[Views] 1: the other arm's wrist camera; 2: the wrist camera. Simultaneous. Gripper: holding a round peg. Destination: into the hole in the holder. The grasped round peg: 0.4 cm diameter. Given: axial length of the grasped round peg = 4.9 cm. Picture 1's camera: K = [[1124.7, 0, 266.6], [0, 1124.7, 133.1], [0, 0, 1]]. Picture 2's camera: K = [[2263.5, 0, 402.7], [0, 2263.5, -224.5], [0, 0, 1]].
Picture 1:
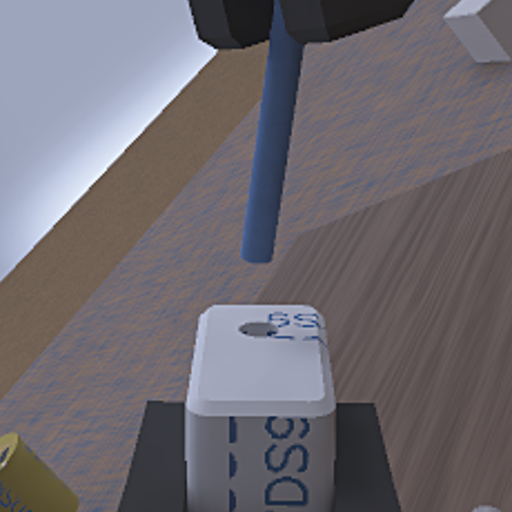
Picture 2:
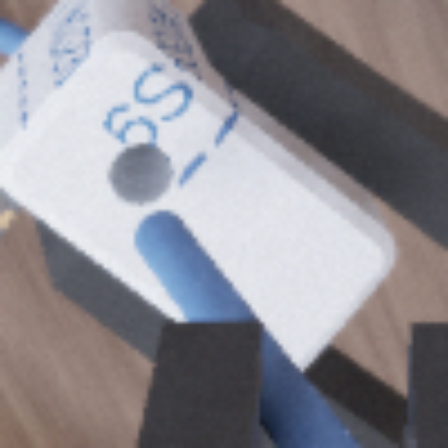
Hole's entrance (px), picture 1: (259, 328)
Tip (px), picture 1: (256, 256)
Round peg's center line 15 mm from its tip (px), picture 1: (272, 143)
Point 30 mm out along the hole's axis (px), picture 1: (261, 94)
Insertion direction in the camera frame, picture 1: [-0.01, 0.98, 0.21]
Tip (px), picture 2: (160, 235)
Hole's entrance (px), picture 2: (141, 175)
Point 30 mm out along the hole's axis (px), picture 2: (172, 329)
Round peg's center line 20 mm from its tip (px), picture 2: (240, 343)
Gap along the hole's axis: 10.0 mm
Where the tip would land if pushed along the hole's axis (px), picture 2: (150, 189)
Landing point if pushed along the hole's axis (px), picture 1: (255, 332)
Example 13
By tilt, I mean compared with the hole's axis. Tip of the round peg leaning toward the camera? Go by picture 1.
No
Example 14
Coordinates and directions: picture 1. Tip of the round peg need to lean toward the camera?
Yes
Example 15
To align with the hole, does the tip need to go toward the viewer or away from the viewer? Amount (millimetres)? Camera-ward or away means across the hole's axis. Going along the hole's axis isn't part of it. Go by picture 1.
1.3 mm away
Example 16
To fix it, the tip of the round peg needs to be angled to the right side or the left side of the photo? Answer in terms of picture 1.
It needs to be angled to the right side.
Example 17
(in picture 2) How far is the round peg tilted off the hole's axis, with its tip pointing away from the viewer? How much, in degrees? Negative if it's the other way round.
-3
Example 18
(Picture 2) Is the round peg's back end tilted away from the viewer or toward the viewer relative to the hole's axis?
Away
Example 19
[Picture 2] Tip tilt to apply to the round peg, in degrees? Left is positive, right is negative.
-11°
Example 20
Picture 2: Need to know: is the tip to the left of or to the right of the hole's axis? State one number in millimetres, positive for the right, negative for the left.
+0.4
